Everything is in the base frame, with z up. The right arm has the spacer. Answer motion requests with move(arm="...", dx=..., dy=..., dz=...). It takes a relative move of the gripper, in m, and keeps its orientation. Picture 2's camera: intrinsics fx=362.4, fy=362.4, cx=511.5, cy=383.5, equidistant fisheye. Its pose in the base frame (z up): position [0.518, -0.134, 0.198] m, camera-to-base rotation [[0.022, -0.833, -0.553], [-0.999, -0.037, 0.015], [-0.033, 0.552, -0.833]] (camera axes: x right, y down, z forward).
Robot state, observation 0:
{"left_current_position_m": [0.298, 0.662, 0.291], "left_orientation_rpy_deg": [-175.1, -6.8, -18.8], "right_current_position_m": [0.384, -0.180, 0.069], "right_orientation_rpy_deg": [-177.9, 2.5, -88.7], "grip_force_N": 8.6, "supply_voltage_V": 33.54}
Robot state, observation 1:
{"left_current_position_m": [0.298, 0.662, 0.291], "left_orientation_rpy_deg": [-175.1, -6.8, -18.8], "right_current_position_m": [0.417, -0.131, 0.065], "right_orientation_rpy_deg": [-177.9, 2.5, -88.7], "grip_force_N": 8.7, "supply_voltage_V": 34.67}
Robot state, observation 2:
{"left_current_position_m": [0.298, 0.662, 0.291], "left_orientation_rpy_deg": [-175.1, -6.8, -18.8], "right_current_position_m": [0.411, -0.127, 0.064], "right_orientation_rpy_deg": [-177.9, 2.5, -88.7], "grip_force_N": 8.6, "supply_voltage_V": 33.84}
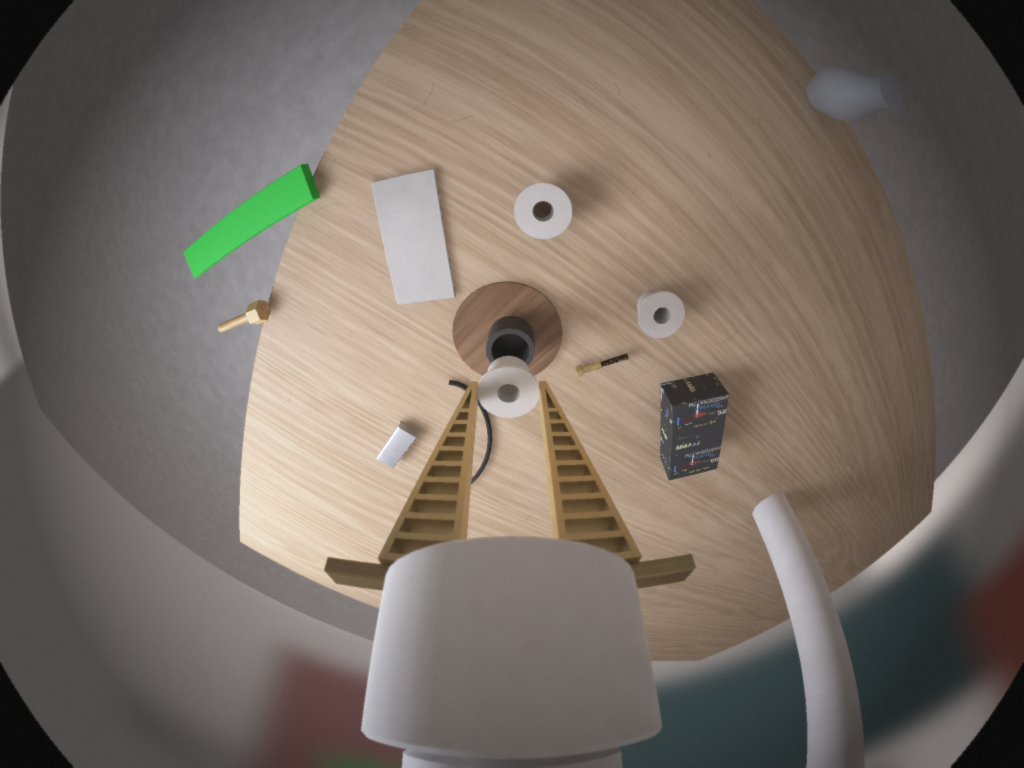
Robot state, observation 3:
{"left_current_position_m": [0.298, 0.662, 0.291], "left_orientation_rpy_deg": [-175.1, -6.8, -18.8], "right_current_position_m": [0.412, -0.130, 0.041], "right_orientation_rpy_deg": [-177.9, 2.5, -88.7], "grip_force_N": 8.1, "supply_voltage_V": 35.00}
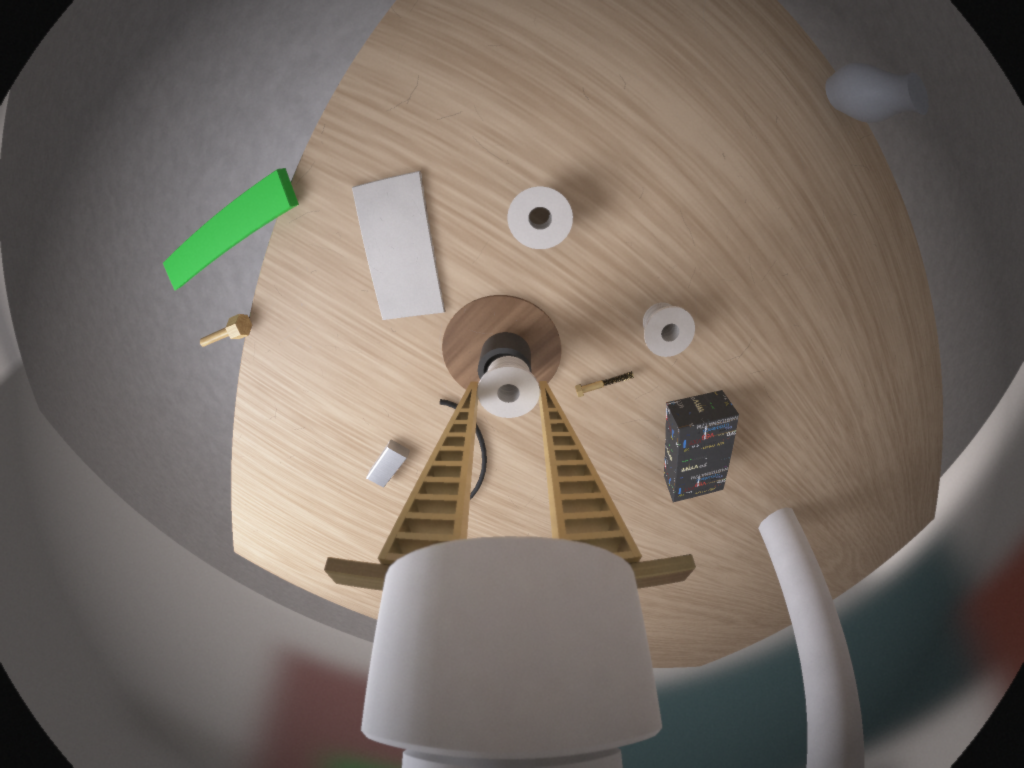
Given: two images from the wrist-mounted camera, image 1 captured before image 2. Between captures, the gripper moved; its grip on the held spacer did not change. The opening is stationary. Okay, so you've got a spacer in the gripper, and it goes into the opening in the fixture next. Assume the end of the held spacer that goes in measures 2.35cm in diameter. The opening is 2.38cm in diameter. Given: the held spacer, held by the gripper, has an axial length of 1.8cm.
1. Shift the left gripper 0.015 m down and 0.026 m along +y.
move(arm="left", dx=0.000, dy=0.026, dz=-0.015)
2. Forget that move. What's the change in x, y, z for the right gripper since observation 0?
[0.028, 0.050, -0.028]
